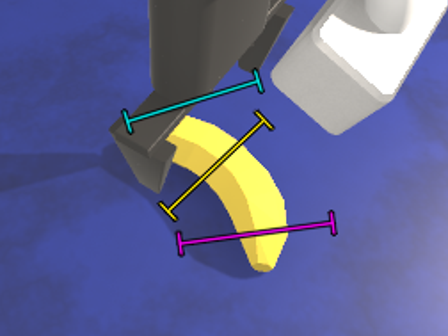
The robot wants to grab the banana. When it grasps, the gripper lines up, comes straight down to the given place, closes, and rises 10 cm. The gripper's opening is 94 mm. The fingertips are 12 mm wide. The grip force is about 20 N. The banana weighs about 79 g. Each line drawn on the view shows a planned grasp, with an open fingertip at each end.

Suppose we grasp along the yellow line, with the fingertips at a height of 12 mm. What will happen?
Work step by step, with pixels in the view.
Open fingertips: [167, 211] and [264, 120]
Way in: clear.
The fingers overlap it by 18 mm from their tips.
Width at the pads: 35 mm
Once gripped, the pads press on it head-on.
Weight: about 79 g
Center of mass: [217, 171], 6 mm horizontally from the middle of where it's gripped
The pads can hold that.
Answer: It's held firmly, and lifts cleanly.
